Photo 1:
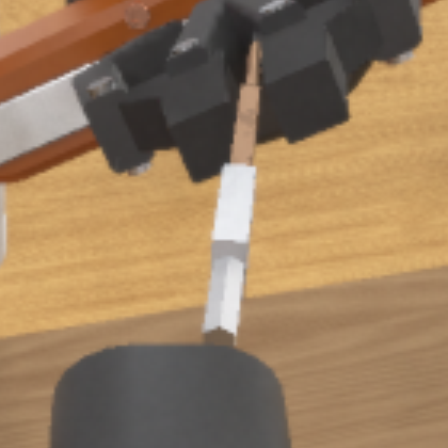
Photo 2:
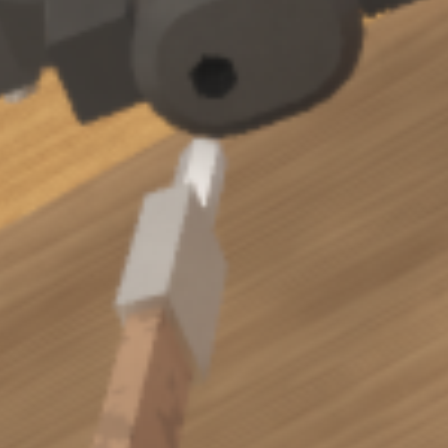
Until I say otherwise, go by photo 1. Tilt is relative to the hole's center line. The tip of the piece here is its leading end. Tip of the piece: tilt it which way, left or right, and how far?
8.0° to the right
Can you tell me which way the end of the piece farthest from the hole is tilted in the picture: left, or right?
Right
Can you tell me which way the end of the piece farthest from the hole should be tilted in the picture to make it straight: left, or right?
Left
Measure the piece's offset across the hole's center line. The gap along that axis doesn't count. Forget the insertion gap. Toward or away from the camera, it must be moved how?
Toward the camera
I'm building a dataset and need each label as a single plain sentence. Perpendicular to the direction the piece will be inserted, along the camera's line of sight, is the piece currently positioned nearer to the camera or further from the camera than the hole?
It is positioned further from the camera.
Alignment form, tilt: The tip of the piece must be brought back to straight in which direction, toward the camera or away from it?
The tip must be brought back 3.8° away from the camera.
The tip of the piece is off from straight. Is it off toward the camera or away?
toward
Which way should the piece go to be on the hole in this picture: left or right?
left
